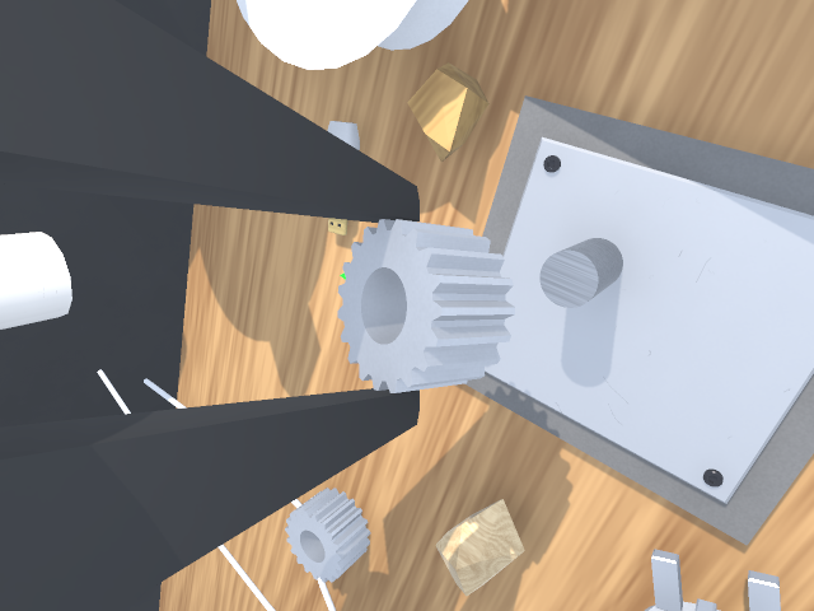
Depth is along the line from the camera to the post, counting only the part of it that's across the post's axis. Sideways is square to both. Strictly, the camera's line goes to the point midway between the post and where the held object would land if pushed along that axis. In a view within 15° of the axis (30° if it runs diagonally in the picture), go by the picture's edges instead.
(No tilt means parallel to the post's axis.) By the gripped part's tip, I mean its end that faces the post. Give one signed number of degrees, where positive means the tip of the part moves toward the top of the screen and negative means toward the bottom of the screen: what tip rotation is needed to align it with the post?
18

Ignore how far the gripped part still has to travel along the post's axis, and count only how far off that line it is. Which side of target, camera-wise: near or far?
Far.

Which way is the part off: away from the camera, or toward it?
away

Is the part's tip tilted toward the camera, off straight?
Yes.

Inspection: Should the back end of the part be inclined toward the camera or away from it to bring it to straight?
The back end should be inclined 9° toward the camera.

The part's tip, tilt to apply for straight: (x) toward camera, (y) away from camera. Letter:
y
